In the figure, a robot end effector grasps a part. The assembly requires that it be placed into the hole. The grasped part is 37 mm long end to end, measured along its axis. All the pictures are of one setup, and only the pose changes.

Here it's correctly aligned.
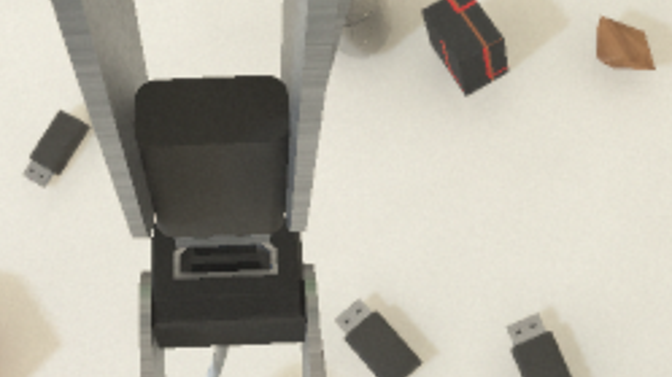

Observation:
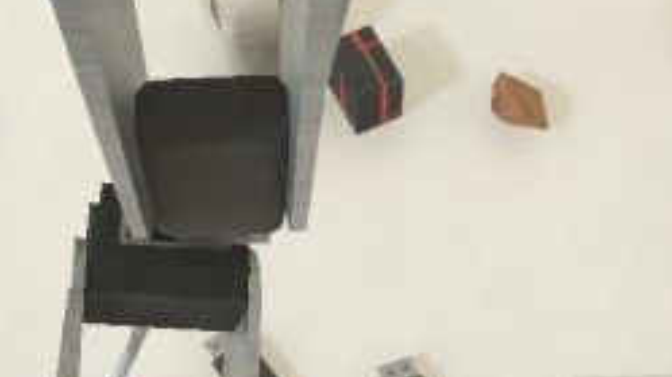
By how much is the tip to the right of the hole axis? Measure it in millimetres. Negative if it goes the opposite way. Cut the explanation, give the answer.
+7.1
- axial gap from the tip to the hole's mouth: 1.6 mm

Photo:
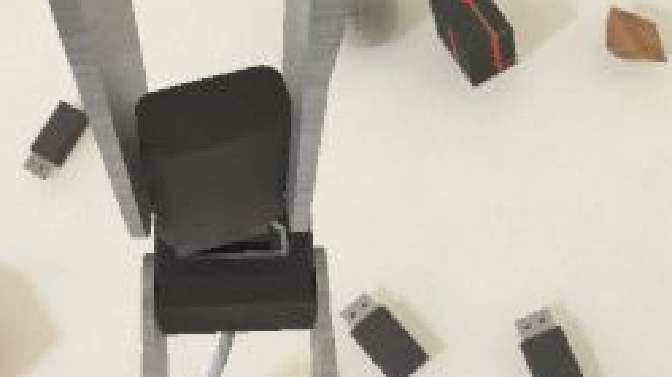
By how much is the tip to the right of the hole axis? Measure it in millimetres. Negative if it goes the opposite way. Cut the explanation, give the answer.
-1.9
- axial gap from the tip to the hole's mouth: 2.3 mm

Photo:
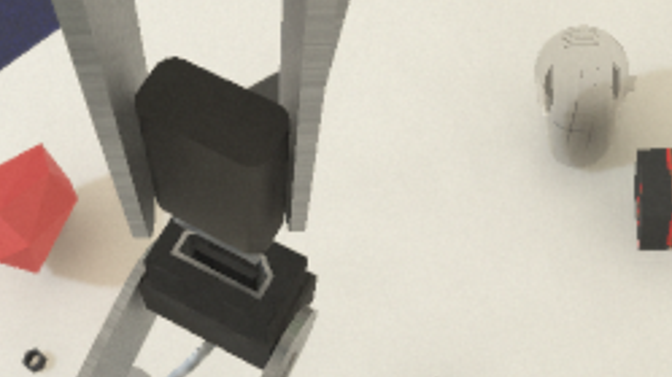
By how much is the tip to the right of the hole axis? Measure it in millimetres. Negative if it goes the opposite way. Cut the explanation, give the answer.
0.0
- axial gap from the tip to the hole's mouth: 11.5 mm

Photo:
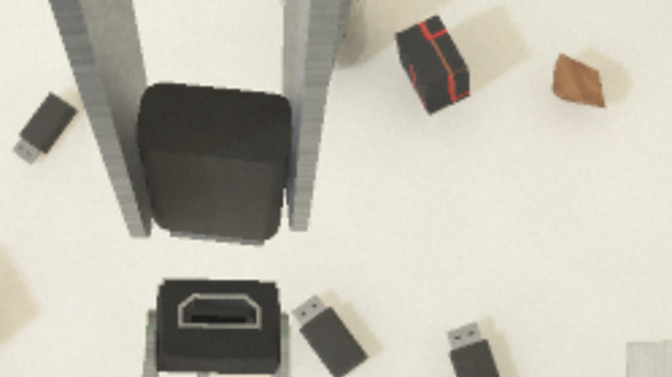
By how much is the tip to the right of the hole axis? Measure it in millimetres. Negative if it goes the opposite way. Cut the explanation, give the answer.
-1.6
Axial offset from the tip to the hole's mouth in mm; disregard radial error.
Can't tell exactly from nearly end-on: roughly 37 to 58 mm. A side view would help.

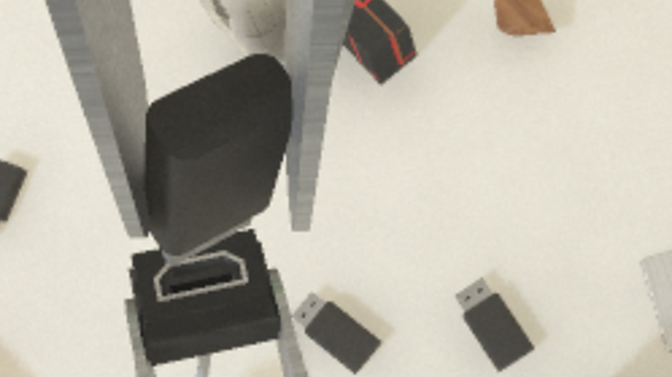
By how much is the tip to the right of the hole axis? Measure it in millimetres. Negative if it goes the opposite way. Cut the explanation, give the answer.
+1.6
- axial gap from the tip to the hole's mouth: 29.0 mm

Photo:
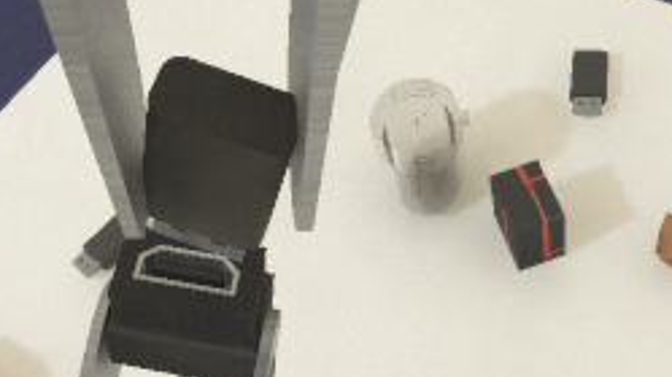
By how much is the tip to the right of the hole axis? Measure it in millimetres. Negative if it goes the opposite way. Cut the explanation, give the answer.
+2.4
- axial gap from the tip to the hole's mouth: 10.6 mm

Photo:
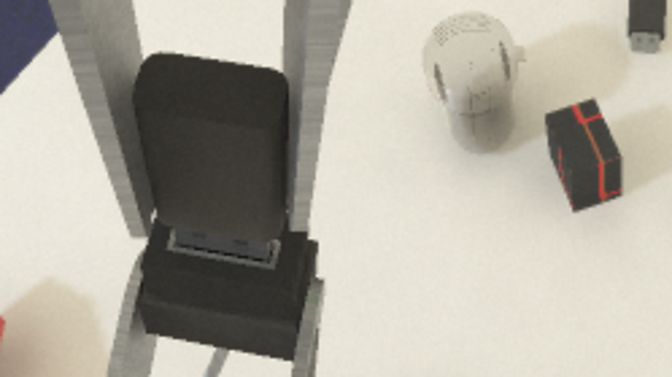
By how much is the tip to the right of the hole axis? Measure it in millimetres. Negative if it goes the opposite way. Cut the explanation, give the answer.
0.0
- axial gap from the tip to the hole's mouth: 0.2 mm
